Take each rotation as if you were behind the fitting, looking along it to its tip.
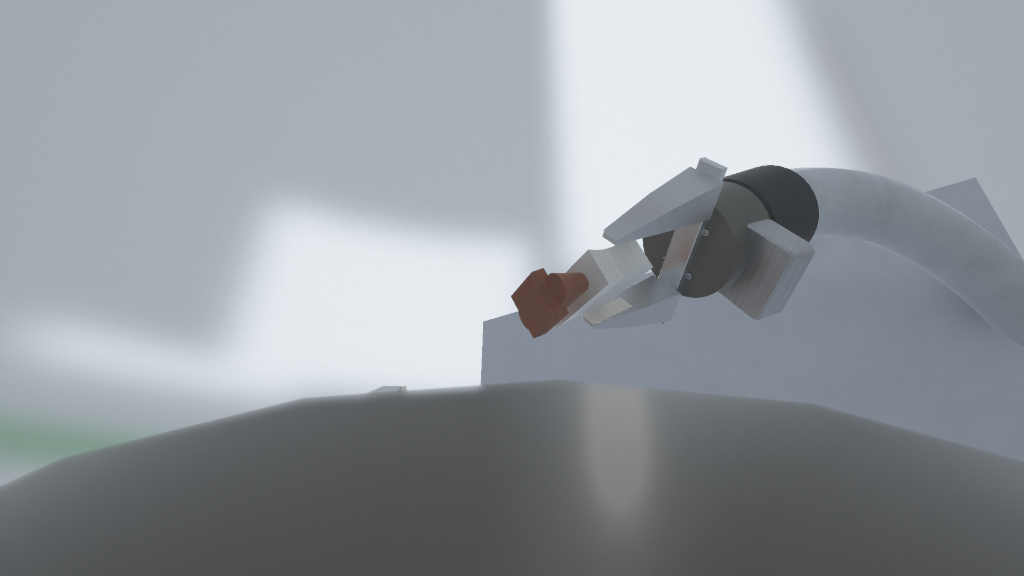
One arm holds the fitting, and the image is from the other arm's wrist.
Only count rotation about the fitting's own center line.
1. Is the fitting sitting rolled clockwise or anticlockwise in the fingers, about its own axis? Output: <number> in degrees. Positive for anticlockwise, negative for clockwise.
28

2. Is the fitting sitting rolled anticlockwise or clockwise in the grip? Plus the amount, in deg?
28 degrees anticlockwise
